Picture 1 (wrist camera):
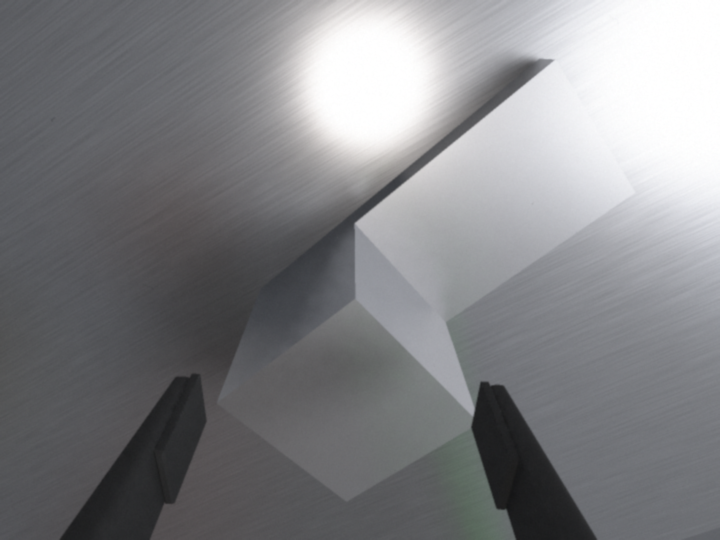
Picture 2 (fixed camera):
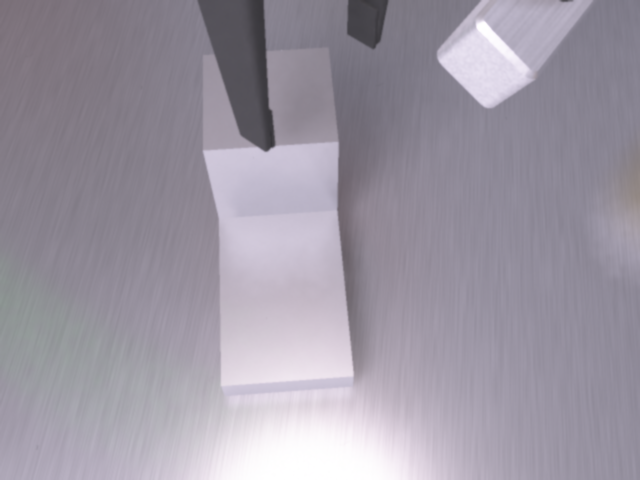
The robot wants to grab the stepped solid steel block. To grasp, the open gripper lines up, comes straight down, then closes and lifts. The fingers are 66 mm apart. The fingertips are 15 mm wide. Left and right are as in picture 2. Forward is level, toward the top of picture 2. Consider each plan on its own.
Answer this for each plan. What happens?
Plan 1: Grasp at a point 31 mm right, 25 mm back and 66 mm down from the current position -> The fingers miss it, and close on air.
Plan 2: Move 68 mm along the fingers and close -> It slips out of the fingers as they lift.
